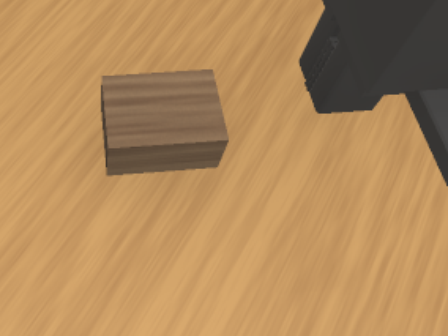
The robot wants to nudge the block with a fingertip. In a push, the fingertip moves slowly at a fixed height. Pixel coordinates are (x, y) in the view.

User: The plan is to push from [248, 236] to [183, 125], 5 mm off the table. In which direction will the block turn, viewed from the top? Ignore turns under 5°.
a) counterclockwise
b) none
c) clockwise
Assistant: a
